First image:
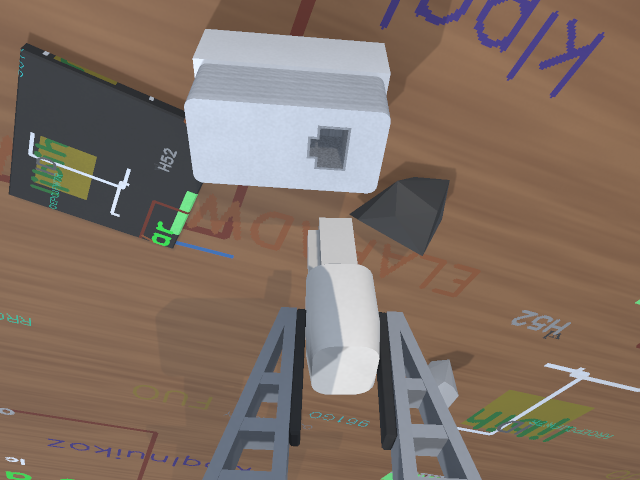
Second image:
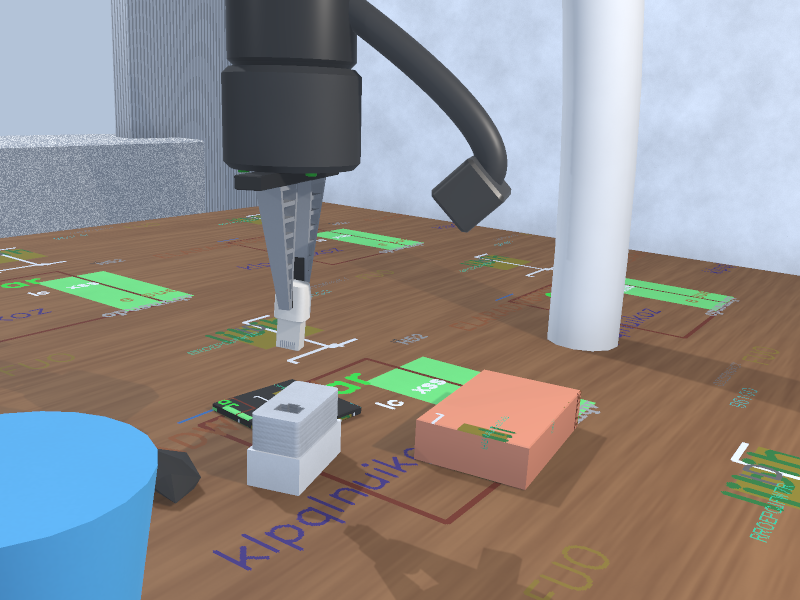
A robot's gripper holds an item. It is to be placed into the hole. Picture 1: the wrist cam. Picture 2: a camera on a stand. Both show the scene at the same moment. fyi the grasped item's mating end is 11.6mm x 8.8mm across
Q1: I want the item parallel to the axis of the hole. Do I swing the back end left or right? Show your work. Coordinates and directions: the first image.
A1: Leading end at (333, 238)
30 mm back along its center line: (343, 360)
If it were straight, that would be at (336, 367)
The difference has a component of 7.4 px right
At about 6.06 px/mm, that's 7.4 / 6.06 = 1.2 mm
Its back end leans asin(1.2 / 30) = 2° that way, so its leading end points left
=> left

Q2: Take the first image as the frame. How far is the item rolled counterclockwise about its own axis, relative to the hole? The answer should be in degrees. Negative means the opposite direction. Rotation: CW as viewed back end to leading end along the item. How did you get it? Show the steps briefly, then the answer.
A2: Across its leading end, its midline runs from (312, 238) to (354, 238)
Matched to the hole, that would run from (312, 237) to (354, 239)
So it's rolled about 2° counterclockwise
=> 2

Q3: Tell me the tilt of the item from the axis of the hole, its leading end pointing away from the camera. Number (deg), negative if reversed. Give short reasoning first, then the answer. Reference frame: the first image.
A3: Leading end at (333, 238)
30 mm back along its center line: (343, 360)
If it were straight, that would be at (336, 367)
The difference has a component of 6.1 px closer to the camera
At about 3.09 px/mm, that's 6.1 / 3.09 = 2.0 mm
Its back end leans asin(2.0 / 30) = 4° that way, so its leading end points farther from the camera
=> 4

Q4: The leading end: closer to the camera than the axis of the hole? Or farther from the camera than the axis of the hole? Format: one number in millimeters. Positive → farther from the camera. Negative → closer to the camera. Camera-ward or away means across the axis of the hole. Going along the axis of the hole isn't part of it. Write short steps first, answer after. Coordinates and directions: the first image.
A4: The first image: leading end at (333, 238), hole at (332, 149)
The second image: leading end at (289, 346), hole at (289, 408)
Let g be the gap along the axis, d the offset away from the first image's camera, and s the offset to the right in the first image
s ≈ 0.0 mm
In the first image it looks 18.5 mm out along the axis: 0.57 g + 0.82 d = 18.5
In the second image it looks 29.5 mm out along the axis: 0.92 g + 0.13 d - 0.37 s = 29.5
Solving: g = 32.0 mm, d = 0.3 mm
=> 0.3
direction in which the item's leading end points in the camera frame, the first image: [-0.03, -0.66, 0.75]
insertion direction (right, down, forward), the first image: [0.01, -0.71, 0.70]
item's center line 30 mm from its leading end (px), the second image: (293, 287)
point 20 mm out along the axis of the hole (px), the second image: (289, 370)
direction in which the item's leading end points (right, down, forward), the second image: [-0.11, 0.95, 0.31]
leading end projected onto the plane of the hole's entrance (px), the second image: (288, 408)
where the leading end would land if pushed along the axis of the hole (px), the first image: (332, 149)
